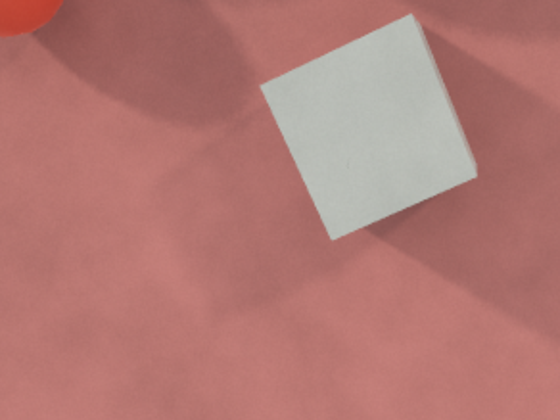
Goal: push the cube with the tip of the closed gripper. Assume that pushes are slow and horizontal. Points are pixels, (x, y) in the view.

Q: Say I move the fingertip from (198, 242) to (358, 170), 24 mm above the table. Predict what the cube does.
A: It slides, and turns counterclockwise by about 20° (seen from above).
